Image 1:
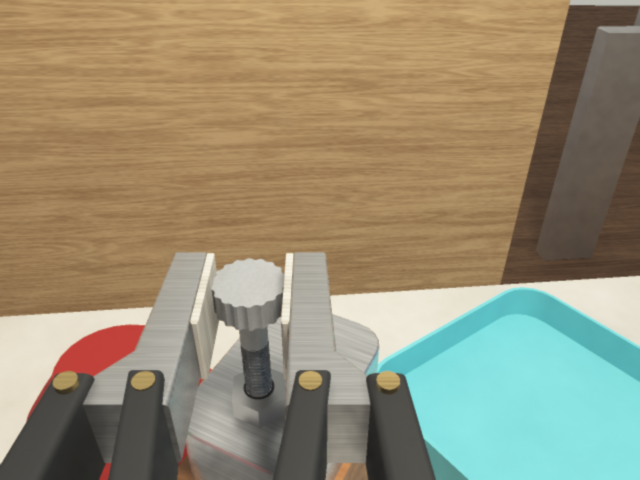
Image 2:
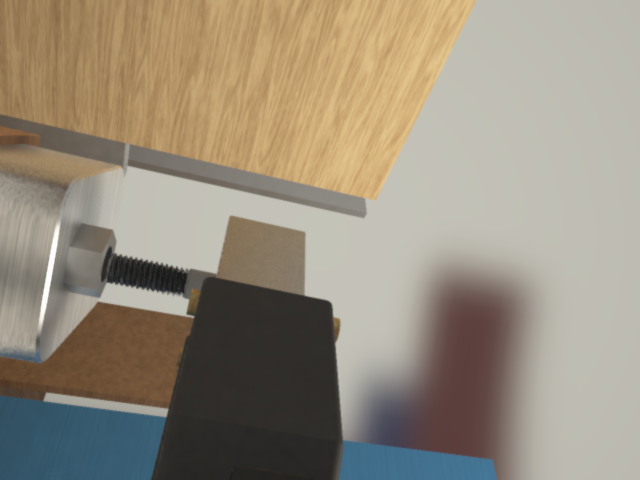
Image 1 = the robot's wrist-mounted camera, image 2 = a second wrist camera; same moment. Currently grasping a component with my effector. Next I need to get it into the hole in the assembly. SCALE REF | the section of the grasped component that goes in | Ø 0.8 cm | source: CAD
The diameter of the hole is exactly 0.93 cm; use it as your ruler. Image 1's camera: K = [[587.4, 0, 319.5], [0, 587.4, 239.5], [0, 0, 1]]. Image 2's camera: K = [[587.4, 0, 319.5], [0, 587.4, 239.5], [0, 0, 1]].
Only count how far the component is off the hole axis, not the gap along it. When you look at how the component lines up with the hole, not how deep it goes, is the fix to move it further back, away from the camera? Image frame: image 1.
Yes
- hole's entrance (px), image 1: (259, 386)
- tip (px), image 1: (258, 387)
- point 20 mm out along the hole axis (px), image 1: (254, 339)
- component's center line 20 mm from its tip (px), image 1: (254, 339)
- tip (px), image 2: (109, 267)
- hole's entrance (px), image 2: (106, 264)
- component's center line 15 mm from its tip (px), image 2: (170, 279)
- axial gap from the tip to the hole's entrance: 1 mm
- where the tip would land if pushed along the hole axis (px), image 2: (105, 266)
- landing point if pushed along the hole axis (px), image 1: (258, 389)
